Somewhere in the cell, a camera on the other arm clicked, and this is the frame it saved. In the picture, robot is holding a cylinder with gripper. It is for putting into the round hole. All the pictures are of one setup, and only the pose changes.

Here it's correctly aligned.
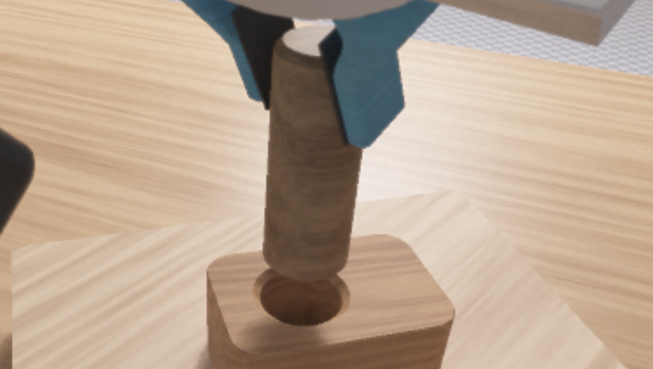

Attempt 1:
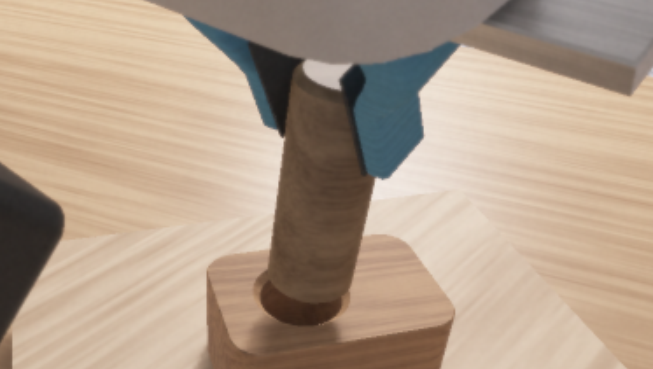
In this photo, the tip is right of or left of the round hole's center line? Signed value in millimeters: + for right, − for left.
1.6
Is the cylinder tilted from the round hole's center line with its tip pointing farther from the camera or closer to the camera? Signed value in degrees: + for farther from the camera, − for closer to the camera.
2
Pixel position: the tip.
[308, 279]
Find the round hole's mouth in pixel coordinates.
[301, 292]
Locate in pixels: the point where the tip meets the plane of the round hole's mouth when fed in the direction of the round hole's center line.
[306, 298]

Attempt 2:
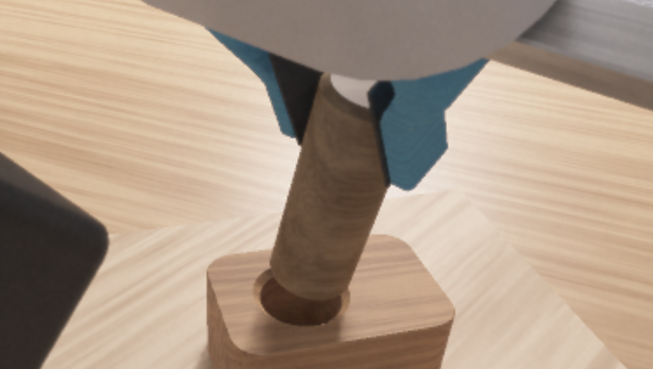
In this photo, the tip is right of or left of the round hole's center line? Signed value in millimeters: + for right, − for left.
1.5
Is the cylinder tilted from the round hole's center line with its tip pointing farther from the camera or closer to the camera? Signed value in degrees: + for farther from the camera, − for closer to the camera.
7
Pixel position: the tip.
[308, 273]
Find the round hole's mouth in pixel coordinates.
[301, 292]
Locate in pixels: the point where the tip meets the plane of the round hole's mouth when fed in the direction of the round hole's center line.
[307, 288]
